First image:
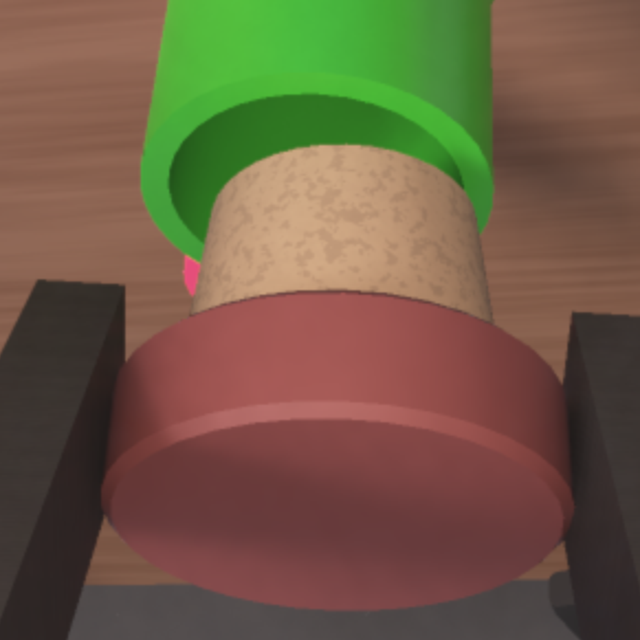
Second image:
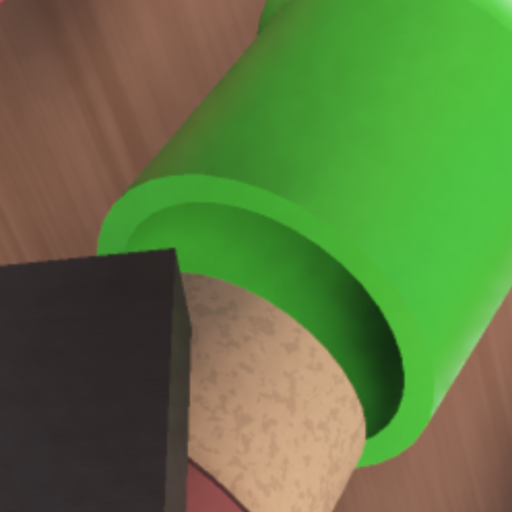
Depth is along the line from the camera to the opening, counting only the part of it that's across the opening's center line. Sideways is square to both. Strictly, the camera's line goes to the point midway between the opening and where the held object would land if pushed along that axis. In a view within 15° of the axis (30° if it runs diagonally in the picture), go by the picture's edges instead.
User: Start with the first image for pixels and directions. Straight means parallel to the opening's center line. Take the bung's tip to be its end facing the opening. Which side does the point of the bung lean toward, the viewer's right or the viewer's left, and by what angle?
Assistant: The viewer's left, 2°

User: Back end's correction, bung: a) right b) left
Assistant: b

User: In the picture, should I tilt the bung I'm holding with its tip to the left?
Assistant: No

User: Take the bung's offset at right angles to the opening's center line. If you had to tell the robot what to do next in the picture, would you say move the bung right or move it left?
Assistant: I'd say move it left.

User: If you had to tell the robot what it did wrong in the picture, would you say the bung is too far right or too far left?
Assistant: I'd say it's too far right.

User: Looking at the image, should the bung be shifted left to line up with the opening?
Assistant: Yes

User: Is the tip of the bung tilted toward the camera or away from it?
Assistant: toward

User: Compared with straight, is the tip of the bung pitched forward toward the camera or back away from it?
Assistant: The tip is pitched forward toward the camera.
